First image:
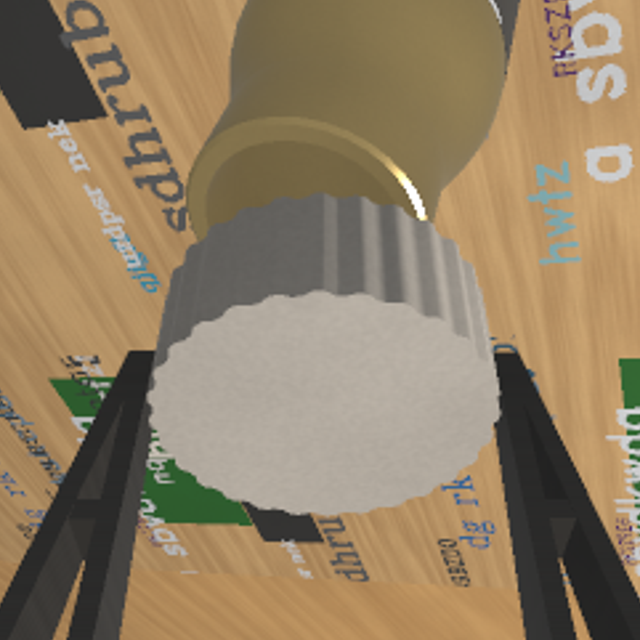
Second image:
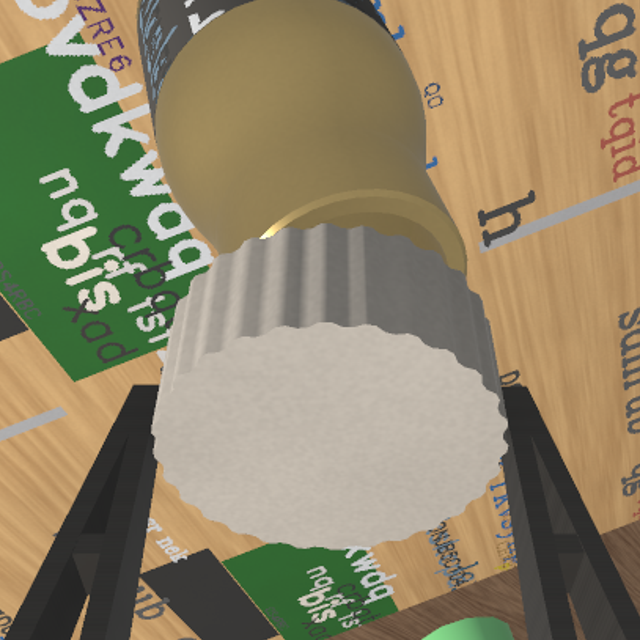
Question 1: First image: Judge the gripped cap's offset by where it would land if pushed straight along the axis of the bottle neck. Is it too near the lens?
No

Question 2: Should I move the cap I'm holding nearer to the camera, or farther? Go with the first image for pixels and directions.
I should move it nearer.

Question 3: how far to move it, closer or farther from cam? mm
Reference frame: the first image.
closer, 1 mm

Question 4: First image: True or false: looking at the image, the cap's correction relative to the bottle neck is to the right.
False

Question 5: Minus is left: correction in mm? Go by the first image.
-6 mm

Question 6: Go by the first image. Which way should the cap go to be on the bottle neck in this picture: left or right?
left

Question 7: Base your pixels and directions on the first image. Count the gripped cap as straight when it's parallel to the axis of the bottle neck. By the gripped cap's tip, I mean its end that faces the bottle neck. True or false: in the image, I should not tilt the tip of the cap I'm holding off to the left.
True

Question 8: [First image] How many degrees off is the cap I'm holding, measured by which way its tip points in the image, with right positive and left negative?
-13°

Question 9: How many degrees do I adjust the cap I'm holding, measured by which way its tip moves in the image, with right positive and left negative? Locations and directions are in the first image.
13°
